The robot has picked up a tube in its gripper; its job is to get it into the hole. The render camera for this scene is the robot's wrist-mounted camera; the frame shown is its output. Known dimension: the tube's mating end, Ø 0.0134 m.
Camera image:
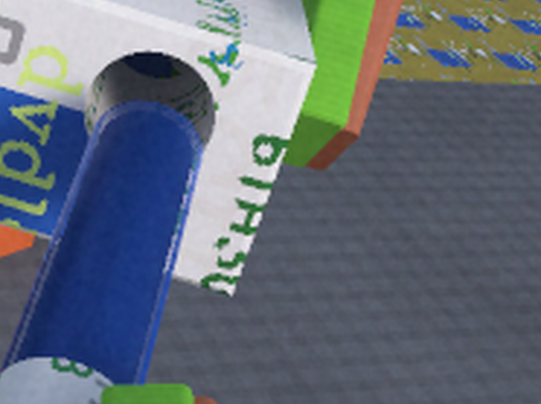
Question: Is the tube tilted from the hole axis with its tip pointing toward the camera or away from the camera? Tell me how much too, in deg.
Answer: toward, 15°
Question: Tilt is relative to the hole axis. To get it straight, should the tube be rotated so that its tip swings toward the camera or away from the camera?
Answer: Away from the camera
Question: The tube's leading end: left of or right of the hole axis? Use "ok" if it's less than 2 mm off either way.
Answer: ok
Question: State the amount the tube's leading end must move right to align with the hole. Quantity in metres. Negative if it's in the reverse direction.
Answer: 0.000
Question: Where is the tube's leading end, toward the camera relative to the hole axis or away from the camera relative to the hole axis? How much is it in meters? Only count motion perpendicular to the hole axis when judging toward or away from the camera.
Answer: away, 0.001 m
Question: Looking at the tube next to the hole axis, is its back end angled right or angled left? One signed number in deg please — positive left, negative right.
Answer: 6
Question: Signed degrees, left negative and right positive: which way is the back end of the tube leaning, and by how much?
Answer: -6°
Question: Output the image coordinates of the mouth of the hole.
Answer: (149, 114)
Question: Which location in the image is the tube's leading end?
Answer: (148, 143)
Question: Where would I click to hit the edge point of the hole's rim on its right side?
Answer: (214, 123)
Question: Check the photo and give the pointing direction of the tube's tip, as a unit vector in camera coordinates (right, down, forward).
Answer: [0.24, -0.51, 0.82]
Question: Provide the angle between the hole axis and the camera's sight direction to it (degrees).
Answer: 20°
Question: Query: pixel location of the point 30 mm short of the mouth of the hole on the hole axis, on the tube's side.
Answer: (135, 211)
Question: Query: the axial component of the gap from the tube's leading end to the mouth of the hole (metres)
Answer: 0.007 m
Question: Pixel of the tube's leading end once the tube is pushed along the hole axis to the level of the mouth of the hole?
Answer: (151, 123)
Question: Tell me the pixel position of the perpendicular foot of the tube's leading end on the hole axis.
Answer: (146, 134)
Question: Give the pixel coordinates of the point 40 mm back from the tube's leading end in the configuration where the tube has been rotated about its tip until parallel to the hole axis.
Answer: (126, 299)
